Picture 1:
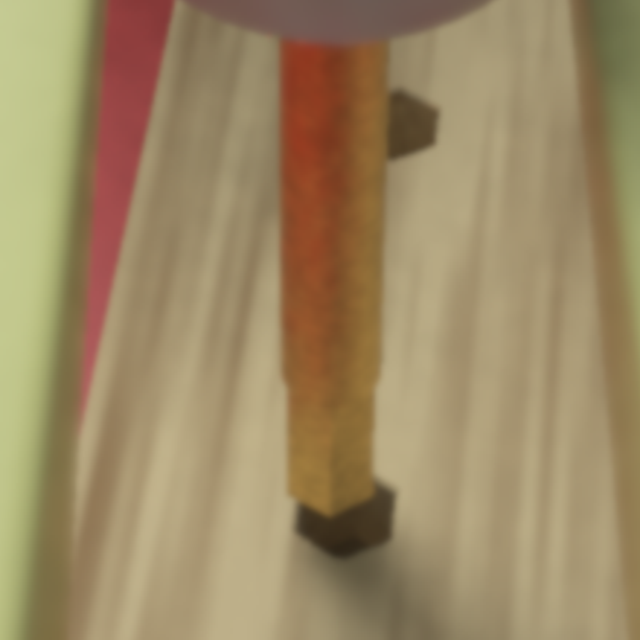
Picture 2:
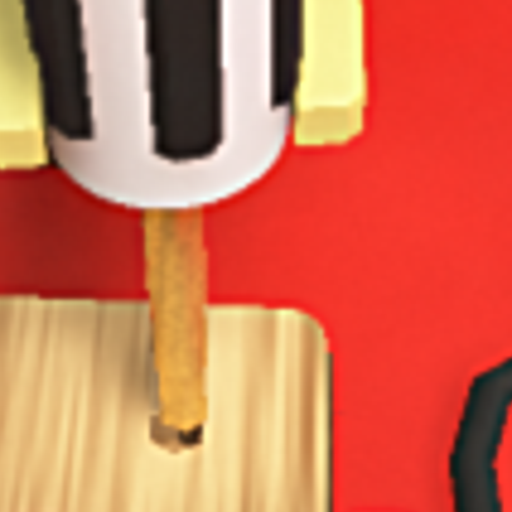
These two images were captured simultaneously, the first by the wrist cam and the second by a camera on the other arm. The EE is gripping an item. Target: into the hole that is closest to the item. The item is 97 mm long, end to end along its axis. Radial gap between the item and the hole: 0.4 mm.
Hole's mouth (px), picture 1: [345, 510]
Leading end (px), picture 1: [329, 479]
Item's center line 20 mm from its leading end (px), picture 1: [332, 249]
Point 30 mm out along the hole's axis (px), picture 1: [328, 168]
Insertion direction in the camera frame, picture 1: [0.04, 0.82, 0.57]
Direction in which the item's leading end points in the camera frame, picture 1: [0.00, 0.83, 0.56]
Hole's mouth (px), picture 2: [176, 428]
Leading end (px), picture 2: [184, 412]
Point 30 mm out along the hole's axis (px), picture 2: [177, 254]
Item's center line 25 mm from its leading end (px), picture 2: [176, 270]
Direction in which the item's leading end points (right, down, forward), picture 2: [0.03, 0.59, 0.81]
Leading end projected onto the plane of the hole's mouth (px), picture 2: [183, 428]
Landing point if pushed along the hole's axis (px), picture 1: [331, 510]

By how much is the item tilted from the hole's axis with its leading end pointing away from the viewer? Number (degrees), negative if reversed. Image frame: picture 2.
1

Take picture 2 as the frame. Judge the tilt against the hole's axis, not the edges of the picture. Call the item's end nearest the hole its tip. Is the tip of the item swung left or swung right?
It's swung right.

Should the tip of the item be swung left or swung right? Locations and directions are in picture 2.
It should be swung left.

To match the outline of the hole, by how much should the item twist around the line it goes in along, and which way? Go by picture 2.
Clockwise, 7°.

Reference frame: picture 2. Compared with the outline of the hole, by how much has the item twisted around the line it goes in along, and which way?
Anticlockwise, 7°.

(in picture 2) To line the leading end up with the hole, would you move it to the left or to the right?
Left

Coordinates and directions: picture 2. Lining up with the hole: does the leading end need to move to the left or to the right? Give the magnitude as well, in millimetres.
0.9 mm left

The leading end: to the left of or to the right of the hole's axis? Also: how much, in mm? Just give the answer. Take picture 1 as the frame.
0.9 mm left

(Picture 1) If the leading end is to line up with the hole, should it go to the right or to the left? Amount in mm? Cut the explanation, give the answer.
0.9 mm right
